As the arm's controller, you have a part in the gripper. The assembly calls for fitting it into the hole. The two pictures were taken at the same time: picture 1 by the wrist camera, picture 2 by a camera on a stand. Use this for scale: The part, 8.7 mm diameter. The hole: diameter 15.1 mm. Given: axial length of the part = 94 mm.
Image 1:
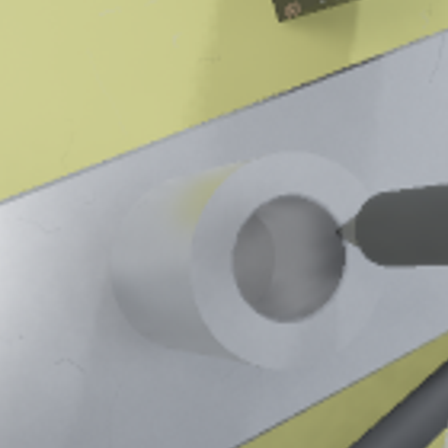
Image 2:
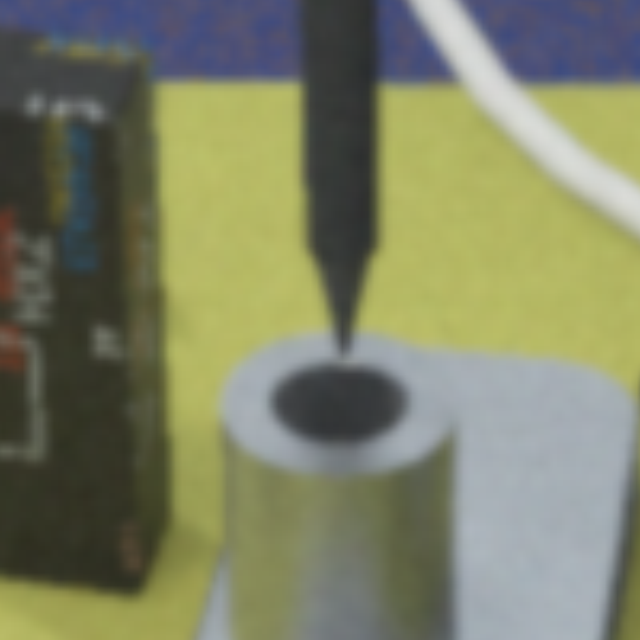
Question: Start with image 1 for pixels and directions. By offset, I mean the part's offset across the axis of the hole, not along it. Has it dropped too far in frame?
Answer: No
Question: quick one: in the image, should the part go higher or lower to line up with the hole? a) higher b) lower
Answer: b
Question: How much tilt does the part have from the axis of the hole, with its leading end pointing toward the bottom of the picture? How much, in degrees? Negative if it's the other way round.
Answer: 0
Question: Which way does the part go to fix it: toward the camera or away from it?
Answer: Toward the camera, 6.0 mm.
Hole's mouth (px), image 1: (292, 257)
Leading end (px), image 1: (338, 232)
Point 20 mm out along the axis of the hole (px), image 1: (352, 255)
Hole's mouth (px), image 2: (339, 401)
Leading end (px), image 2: (344, 357)
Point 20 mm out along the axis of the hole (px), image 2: (337, 254)
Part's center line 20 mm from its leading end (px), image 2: (341, 211)
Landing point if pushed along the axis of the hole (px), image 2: (344, 365)
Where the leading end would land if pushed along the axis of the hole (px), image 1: (335, 232)
